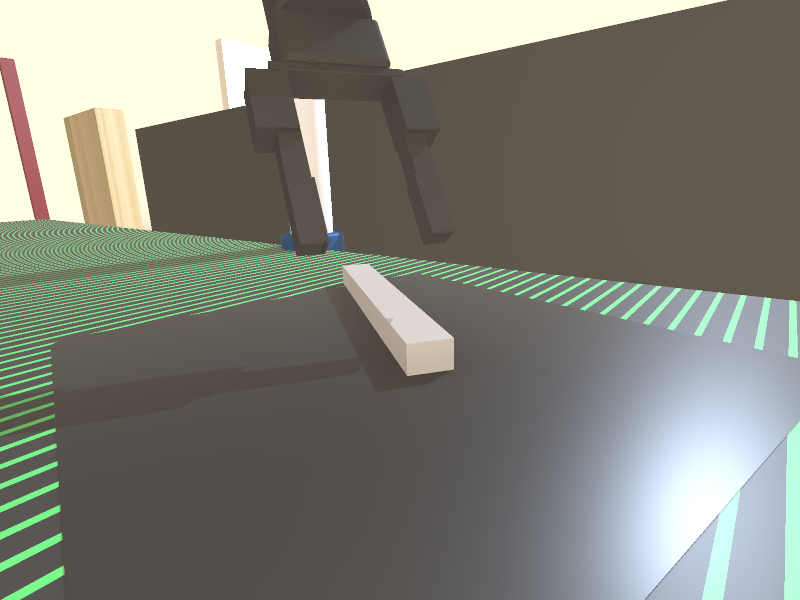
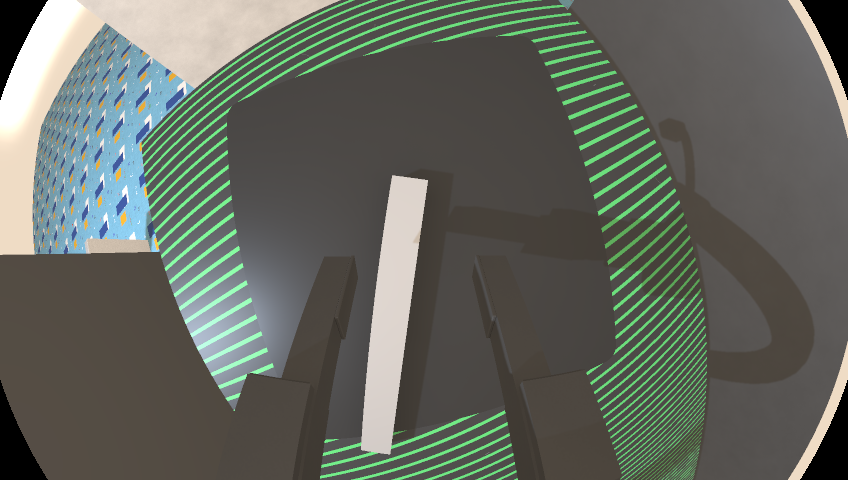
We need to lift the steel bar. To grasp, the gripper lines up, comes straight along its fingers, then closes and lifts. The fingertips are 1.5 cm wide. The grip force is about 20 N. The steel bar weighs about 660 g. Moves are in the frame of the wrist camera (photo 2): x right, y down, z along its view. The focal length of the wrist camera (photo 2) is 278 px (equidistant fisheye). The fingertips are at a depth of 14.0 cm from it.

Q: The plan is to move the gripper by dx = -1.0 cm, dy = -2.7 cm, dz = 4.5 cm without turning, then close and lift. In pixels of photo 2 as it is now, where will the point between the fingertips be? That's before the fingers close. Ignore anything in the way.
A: (402, 219)

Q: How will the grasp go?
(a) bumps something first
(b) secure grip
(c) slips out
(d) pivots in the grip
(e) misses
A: d

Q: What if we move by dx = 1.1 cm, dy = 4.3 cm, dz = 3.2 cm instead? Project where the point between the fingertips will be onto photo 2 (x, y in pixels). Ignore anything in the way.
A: (434, 328)

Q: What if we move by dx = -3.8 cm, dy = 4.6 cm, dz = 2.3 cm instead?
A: (356, 335)
